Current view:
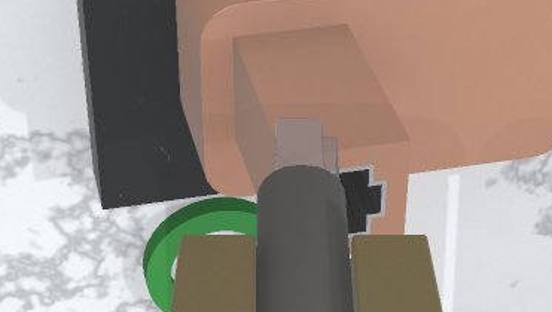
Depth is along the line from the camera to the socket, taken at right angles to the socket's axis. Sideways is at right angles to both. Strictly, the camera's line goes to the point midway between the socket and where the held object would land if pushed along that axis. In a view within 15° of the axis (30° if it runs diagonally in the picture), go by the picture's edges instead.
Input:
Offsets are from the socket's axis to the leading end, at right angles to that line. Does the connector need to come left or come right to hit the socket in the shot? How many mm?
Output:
Right, 3.2 mm
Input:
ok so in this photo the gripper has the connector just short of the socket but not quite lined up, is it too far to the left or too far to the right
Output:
too far to the left
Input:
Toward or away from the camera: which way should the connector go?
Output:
Away from the camera
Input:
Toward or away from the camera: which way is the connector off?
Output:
Toward the camera
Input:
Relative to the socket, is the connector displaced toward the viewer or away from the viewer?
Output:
Toward the viewer
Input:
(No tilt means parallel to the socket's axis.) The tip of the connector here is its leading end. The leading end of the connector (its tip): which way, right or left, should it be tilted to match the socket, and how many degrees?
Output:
Left, 12°
